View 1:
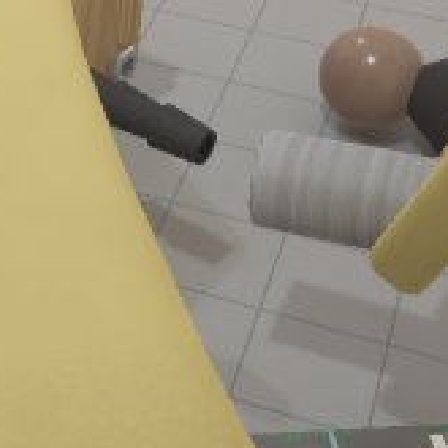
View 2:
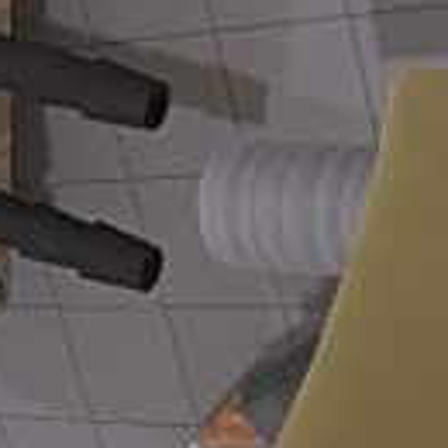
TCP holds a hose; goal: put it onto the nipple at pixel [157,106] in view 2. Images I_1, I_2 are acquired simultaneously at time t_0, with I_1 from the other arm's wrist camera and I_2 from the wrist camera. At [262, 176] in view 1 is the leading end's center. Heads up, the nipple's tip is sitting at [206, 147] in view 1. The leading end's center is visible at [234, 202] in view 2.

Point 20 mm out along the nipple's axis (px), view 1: [349, 218]
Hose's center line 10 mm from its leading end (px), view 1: [348, 193]
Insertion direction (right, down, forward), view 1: [-0.76, -0.34, 0.55]
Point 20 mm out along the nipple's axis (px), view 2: [350, 161]
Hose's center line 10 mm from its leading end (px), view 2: [327, 208]
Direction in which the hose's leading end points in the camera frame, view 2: [-0.87, -0.01, 0.49]
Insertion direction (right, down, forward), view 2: [-0.92, -0.24, 0.30]
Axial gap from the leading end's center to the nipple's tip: 1.08 cm
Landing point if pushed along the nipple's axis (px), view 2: [132, 171]
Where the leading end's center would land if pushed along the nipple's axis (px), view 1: [185, 138]
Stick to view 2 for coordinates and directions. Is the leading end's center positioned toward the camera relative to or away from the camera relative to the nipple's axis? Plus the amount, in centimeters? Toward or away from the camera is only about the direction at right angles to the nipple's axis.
Toward, 0.12 cm
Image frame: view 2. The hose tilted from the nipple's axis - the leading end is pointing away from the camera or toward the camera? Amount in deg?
Away, 13.4°
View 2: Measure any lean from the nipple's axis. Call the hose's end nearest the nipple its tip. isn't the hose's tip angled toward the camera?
no
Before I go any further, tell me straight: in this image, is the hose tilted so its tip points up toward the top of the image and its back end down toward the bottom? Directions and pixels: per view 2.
No
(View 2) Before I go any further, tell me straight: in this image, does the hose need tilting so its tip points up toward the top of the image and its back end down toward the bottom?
Yes
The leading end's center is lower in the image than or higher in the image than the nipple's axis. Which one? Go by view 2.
Lower
